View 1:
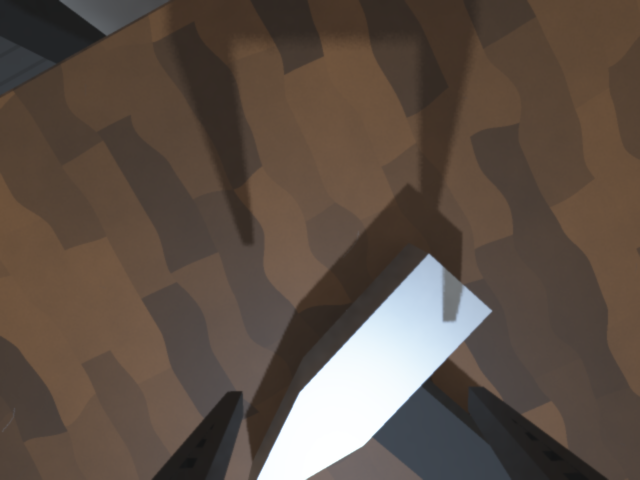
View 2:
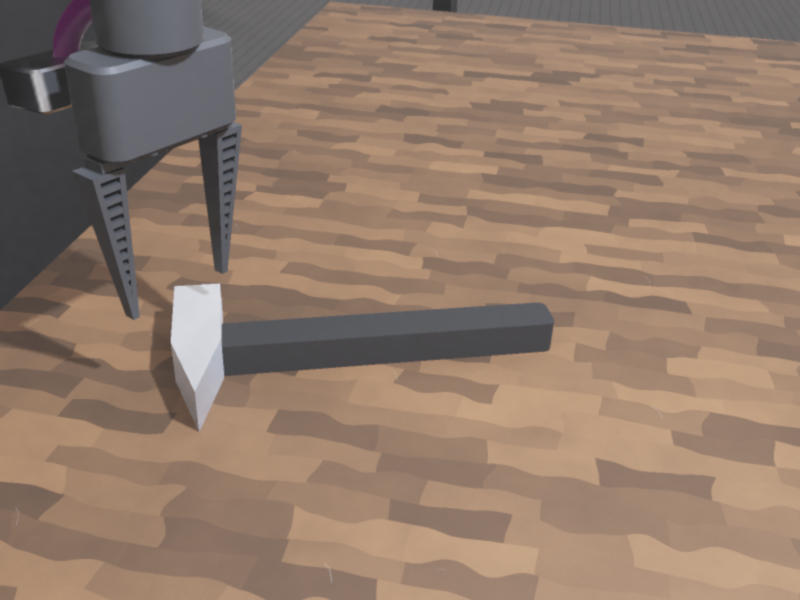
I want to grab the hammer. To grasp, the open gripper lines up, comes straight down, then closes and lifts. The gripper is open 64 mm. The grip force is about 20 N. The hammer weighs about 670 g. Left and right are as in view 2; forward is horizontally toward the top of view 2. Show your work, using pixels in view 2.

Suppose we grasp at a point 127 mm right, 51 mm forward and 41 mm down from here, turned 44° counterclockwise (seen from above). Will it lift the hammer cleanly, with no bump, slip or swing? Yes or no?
Open fingertips: (383, 285) and (394, 337)
Their height above the table: 11 mm
Way in: a finger hits the hammer at (390, 327).
Answer: No
